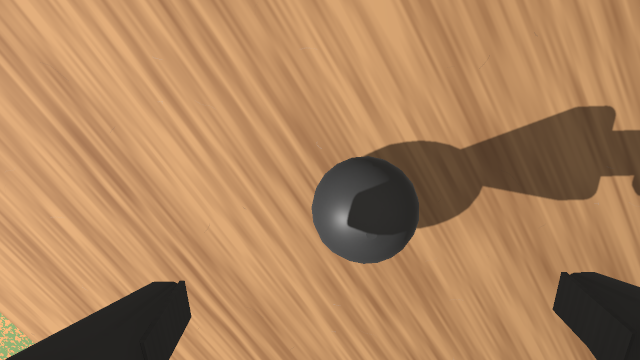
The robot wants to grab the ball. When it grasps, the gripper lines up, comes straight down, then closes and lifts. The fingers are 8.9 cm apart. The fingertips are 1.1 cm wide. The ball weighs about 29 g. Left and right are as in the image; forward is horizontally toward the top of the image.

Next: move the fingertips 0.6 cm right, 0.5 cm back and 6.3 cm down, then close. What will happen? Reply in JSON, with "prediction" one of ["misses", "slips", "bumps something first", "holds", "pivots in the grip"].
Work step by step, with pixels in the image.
Open fingertips: [260, 211] and [470, 205]
Their height above the table: 2.3 cm
Way in: clear.
The fingers overlap it by 2.2 cm from their tips.
Width at the pads: 4.5 cm
Once gripped, the pads press on it about 10° from head-on.
Weight: about 29 g
Center of mass: [364, 209], 0.2 cm horizontally from the middle of where it's gripped
The pads can hold that.
Answer: {"prediction": "holds"}

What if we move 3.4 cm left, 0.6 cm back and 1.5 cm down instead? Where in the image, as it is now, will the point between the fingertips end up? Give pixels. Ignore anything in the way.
[245, 278]

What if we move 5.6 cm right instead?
[602, 295]
